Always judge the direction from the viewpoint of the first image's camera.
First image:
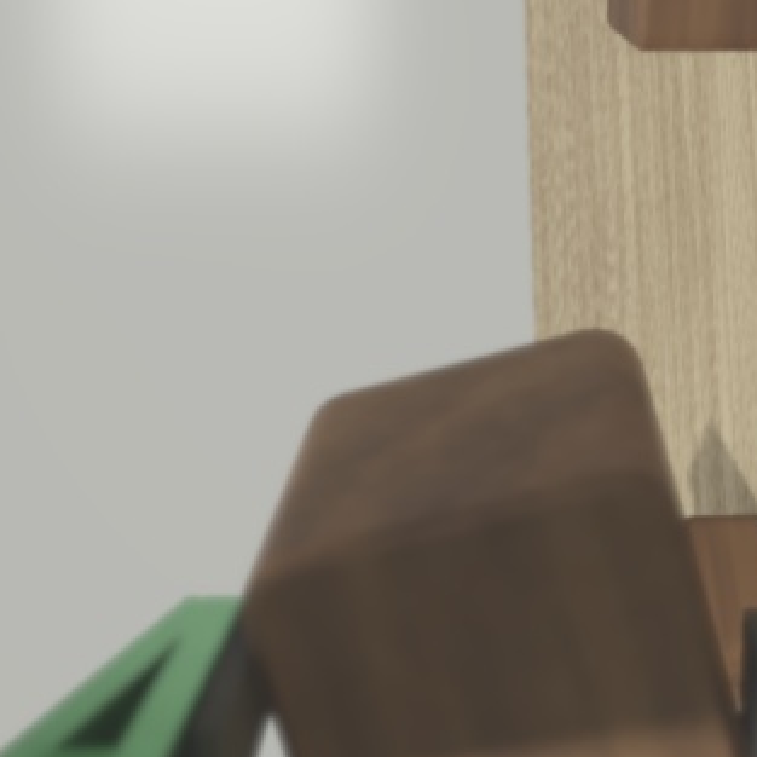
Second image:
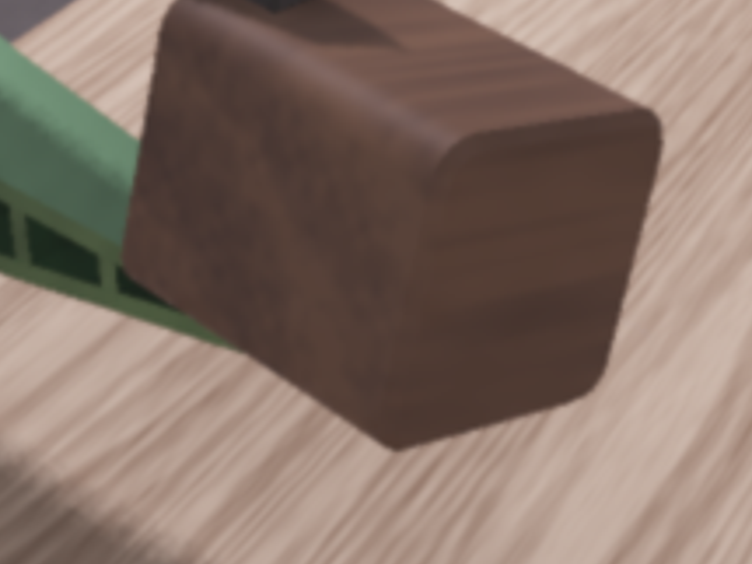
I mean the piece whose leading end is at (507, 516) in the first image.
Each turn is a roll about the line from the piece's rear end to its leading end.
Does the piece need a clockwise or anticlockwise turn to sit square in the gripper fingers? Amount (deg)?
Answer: 16.2° clockwise
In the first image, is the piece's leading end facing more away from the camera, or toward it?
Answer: away
